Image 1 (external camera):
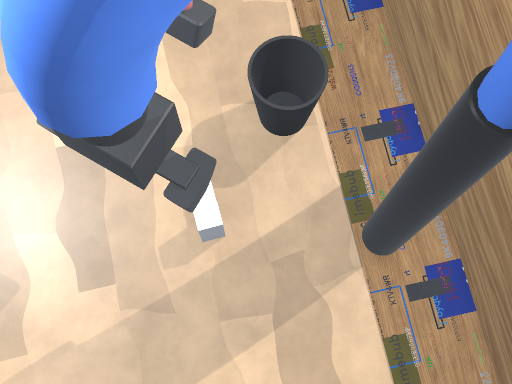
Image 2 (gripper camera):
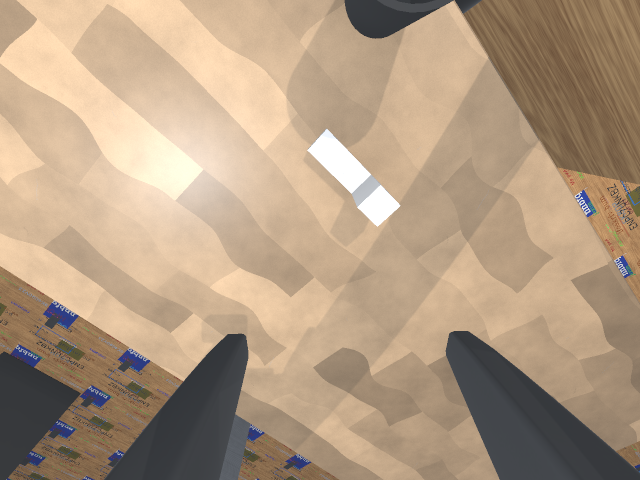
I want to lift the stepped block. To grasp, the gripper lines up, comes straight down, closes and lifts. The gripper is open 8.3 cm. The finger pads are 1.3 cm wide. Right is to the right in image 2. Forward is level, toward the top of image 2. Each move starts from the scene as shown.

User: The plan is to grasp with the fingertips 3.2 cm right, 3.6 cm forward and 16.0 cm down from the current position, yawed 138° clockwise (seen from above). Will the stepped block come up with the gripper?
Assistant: Yes.

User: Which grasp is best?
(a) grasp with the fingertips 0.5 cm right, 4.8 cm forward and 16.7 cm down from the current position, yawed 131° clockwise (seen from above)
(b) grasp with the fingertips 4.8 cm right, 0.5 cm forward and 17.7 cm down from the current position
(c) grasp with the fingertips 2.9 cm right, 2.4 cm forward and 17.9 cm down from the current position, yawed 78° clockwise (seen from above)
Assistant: (c)

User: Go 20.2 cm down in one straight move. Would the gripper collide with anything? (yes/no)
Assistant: yes
